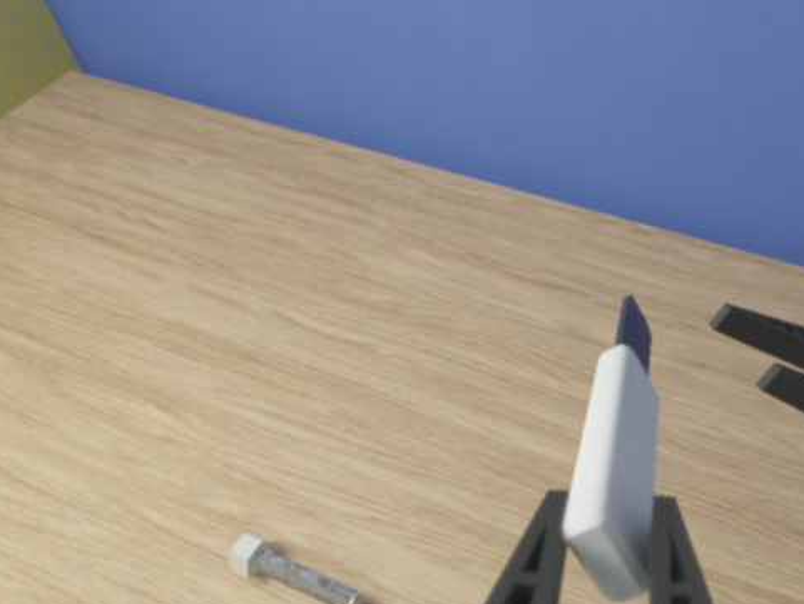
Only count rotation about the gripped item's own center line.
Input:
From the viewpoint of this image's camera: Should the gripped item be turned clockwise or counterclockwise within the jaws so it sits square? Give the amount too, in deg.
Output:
clockwise, 31°
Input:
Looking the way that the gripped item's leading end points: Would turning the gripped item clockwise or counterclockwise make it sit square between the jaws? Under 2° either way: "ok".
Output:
clockwise
